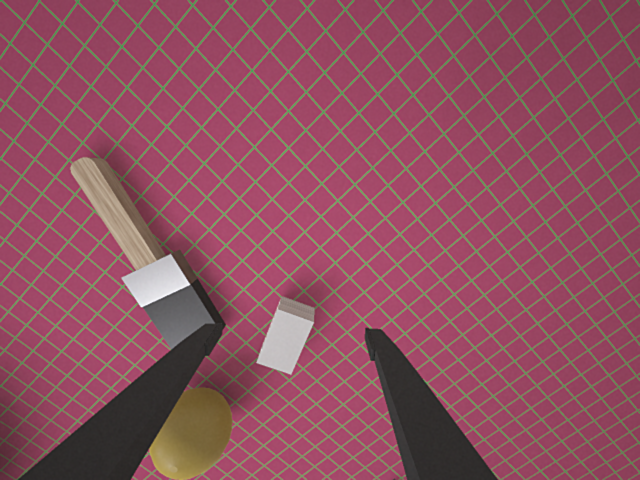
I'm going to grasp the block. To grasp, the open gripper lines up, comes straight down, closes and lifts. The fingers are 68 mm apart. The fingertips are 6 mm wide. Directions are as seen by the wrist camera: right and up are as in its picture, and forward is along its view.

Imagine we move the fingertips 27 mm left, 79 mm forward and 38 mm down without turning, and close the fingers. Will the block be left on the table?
No.

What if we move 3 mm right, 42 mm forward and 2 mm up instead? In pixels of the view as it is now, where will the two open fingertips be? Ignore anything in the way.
(250, 303) and (357, 307)

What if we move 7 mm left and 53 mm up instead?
(209, 216) and (351, 221)

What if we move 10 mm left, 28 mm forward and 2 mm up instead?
(222, 308) and (338, 312)

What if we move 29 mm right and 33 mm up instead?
(282, 259) and (424, 264)
